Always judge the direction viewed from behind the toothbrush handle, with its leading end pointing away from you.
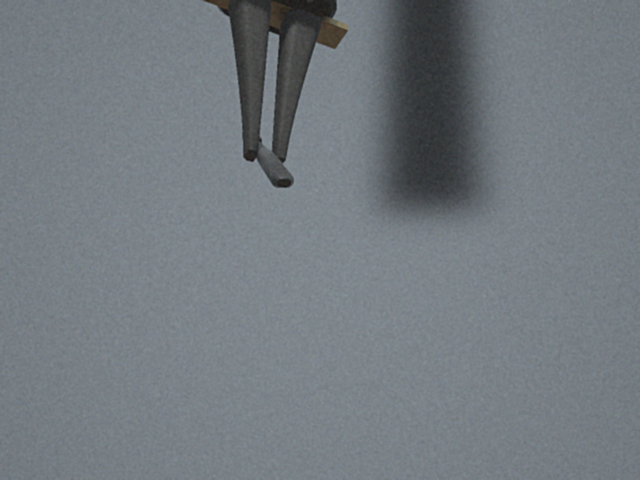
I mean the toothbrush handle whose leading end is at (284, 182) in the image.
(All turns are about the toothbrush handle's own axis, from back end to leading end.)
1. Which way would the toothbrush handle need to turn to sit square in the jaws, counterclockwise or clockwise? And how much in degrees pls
14° counterclockwise

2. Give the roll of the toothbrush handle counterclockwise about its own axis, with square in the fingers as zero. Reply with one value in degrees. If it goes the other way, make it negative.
-14
